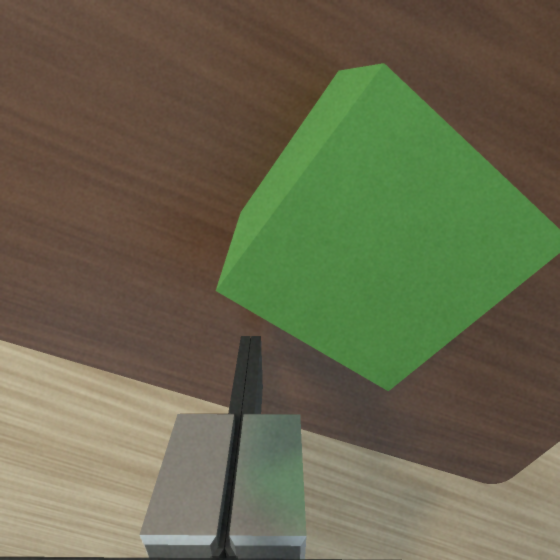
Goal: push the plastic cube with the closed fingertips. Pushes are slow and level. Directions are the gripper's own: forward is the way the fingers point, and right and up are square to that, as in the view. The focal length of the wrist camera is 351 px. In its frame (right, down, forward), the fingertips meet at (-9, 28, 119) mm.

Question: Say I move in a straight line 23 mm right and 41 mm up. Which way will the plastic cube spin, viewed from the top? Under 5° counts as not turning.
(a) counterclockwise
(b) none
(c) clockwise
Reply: b
